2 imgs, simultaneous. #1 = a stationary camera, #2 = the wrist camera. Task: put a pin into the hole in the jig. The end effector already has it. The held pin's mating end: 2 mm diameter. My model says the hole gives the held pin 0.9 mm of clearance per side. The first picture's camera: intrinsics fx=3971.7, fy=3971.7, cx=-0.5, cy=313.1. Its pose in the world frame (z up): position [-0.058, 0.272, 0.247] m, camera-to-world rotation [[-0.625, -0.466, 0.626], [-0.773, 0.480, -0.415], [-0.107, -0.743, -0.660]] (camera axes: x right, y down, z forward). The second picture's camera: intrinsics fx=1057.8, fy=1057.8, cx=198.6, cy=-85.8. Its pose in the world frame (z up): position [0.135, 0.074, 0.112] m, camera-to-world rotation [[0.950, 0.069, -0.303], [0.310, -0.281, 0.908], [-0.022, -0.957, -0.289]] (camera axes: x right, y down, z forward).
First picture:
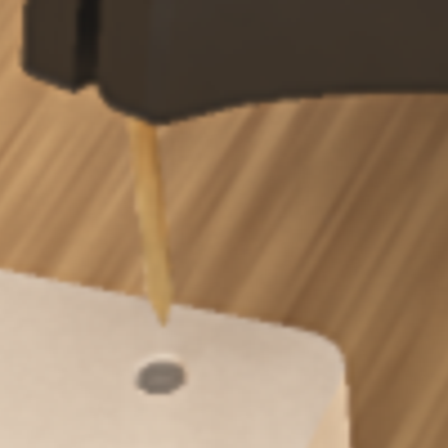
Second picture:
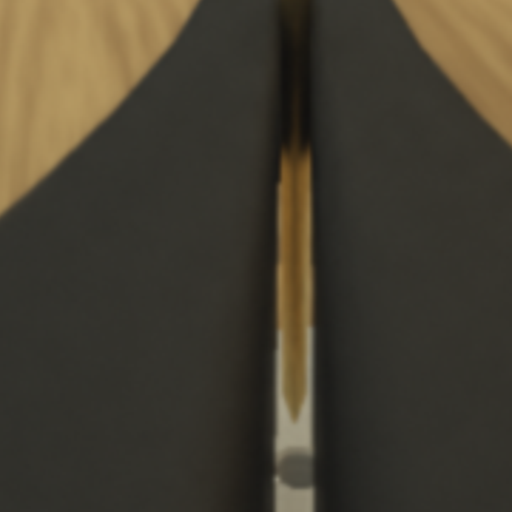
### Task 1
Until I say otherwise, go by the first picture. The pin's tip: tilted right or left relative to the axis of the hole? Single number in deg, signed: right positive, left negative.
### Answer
0
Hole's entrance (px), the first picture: [160, 374]
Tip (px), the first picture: [164, 325]
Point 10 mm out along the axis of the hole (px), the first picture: [150, 274]
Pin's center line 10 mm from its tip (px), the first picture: [153, 223]
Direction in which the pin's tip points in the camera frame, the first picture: [0.11, 0.74, 0.66]
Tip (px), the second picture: [294, 423]
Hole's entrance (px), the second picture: [299, 467]
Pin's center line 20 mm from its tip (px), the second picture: [295, 200]
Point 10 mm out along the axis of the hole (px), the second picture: [299, 363]
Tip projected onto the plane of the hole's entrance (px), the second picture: [294, 471]
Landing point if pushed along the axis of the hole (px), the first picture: [169, 372]

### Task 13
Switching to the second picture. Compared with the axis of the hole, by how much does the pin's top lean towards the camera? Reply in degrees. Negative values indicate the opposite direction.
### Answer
0
